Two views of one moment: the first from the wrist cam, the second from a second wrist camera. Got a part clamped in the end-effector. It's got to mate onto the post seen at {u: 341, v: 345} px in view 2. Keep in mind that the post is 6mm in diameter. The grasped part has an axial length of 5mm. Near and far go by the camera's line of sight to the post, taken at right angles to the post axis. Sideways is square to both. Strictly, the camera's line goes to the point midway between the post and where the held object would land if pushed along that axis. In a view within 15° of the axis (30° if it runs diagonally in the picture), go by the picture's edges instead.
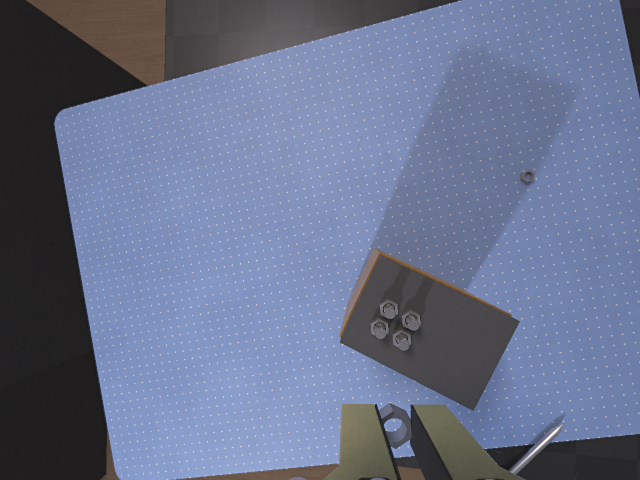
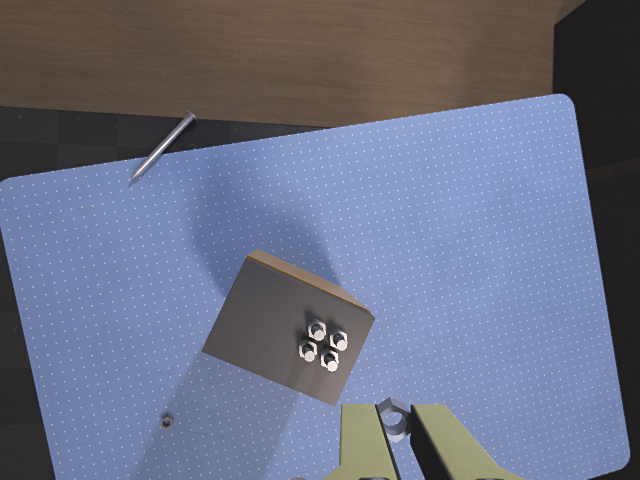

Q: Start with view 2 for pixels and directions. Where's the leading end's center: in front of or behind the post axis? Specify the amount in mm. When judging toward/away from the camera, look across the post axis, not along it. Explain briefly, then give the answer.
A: View 2: leading end at (390, 414), post at (341, 345)
View 1: leading end at (390, 420), post at (380, 333)
Let g be the gap along the axis, d the offset away from view 2's camera, and s the offset to the right in view 2
s ≈ 2.7 mm
In view 2 it looks 24.5 mm out along the axis: 0.36 g + 0.93 d - 0.02 s = 24.5
In view 1 it looks 25.5 mm out along the axis: 0.28 g - 0.9 d + 0.34 s = 25.5
Solving: g = 76.9 mm, d = -3.4 mm
=> 3.4 mm in front

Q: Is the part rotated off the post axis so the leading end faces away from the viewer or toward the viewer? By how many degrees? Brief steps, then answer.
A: If it were straight, the part would be seen about 33° from end-on
It's seen about 30° from end-on
Its tail end leans 33 - 30 = 3° toward the viewer, so its leading end points away from the viewer
=> 3° away

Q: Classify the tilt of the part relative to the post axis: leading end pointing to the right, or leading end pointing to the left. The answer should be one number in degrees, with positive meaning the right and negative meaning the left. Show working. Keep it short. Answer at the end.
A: Leading end at (390, 414)
10 mm back along its center line: (398, 433)
If it were straight, that would be at (403, 433)
The difference has a component of 4.0 px to the left
At about 3.66 px/mm, that's 4.0 / 3.66 = 1.1 mm
Its tail end leans asin(1.1 / 10) = 6° that way, so its leading end points to the right
=> 6
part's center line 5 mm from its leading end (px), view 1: (394, 429)
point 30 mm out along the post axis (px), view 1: (383, 353)
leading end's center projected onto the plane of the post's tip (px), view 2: (343, 337)
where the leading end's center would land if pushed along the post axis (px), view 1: (379, 341)
